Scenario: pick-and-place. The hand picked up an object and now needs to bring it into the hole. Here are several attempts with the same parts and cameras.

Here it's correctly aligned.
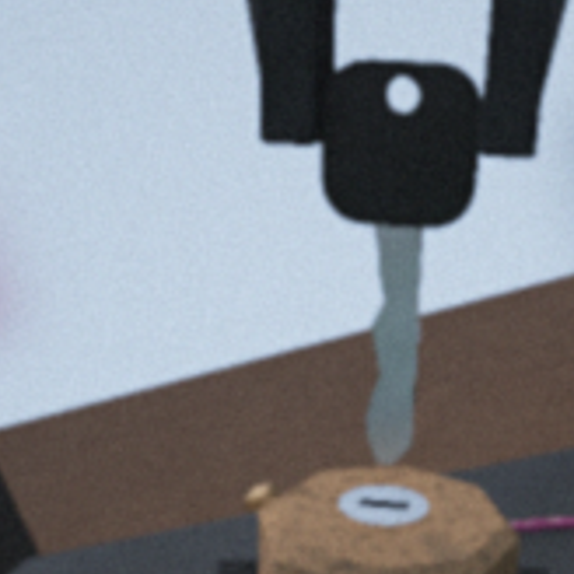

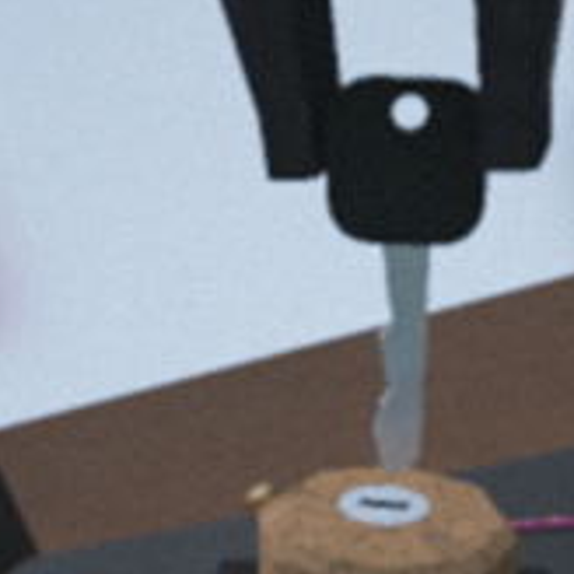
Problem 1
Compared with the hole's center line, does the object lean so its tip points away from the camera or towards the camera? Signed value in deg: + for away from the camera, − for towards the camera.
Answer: 5

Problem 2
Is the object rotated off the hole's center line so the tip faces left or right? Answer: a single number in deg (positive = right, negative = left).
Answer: 0

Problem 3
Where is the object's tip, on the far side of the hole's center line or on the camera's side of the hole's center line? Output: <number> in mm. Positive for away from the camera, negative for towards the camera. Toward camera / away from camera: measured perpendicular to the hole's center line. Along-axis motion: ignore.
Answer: -0.2

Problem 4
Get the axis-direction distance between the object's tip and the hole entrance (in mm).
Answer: 5.3
